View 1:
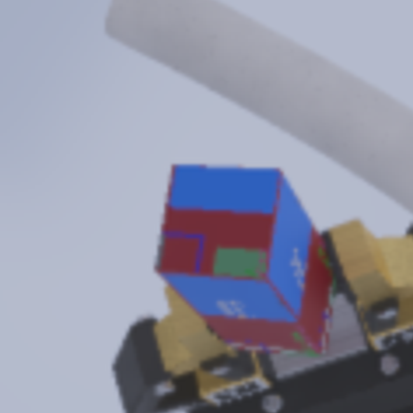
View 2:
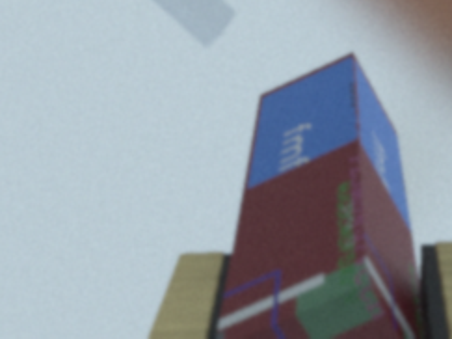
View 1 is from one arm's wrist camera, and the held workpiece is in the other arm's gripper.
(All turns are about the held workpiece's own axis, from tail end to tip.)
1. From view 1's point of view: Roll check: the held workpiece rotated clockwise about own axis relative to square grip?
Yes
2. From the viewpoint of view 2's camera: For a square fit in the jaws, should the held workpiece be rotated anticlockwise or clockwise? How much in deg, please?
Clockwise, 25 deg
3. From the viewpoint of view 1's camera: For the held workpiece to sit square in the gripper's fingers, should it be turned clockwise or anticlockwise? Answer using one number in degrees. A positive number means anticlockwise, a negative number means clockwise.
25
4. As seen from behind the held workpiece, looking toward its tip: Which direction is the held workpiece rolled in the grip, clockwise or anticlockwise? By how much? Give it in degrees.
Anticlockwise, 25 deg
